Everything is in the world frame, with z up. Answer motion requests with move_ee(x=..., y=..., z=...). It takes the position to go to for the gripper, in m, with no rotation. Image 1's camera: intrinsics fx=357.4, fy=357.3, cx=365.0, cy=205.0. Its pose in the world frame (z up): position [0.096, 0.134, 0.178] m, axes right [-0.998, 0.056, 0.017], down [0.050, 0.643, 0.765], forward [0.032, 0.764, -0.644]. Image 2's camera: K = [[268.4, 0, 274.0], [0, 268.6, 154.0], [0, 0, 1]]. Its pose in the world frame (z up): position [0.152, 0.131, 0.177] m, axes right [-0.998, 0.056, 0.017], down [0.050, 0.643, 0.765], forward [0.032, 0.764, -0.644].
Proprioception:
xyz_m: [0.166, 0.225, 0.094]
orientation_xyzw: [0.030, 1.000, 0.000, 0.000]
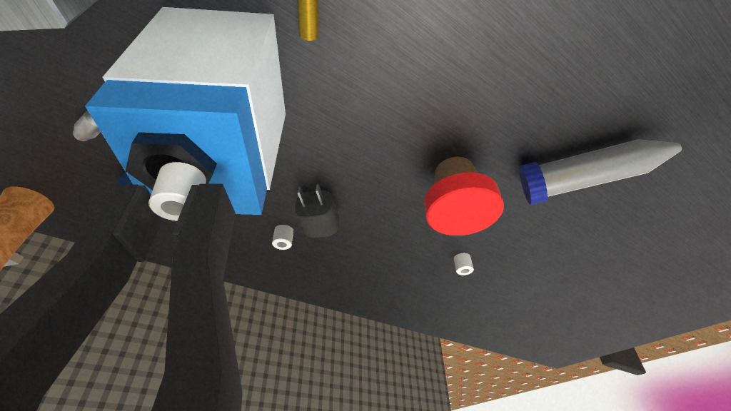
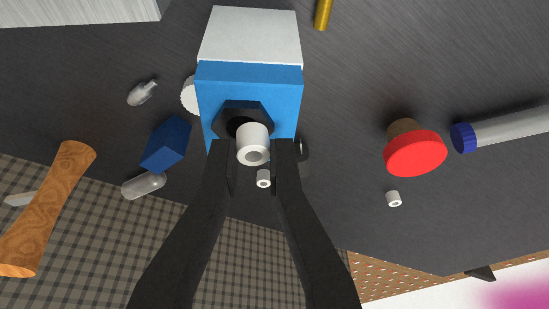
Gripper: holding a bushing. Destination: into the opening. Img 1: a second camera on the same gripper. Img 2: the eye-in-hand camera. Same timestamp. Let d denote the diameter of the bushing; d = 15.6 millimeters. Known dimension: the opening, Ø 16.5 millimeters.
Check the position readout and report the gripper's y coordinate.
0.225 m
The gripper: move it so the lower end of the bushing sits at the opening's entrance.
move_ee(x=0.170, y=0.223, z=0.093)
